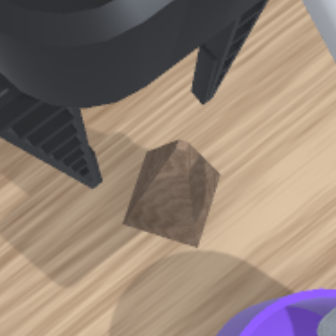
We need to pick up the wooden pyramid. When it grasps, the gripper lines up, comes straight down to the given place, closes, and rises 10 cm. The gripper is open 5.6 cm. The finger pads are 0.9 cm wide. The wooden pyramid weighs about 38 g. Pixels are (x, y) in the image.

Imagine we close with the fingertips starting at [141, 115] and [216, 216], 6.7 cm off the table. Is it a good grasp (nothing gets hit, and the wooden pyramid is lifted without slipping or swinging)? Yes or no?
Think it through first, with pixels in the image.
Way in: clear.
The fingers overlap it by 2.5 cm from their tips.
Width at the pads: 1.9 cm
Once gripped, the pads press on it about 15° from head-on.
Weight: about 38 g
Center of mass: [174, 187], 0.0 cm horizontally from the middle of where it's gripped
The pads can hold that.
Answer: Yes
